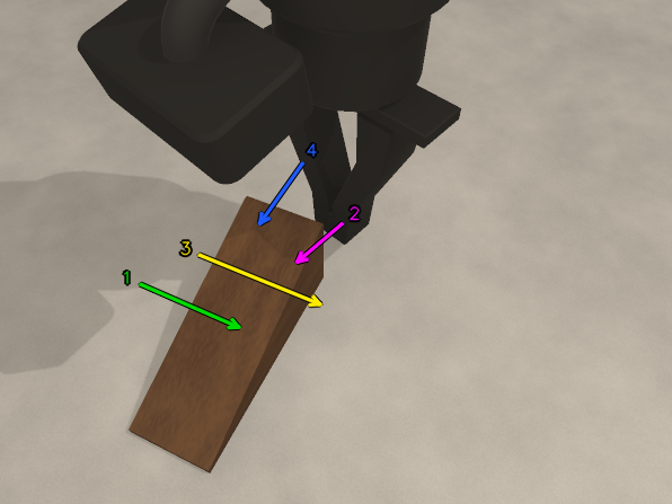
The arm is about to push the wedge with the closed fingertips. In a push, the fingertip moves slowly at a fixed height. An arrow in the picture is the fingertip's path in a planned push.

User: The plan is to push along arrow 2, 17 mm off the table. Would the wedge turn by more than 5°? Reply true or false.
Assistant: false
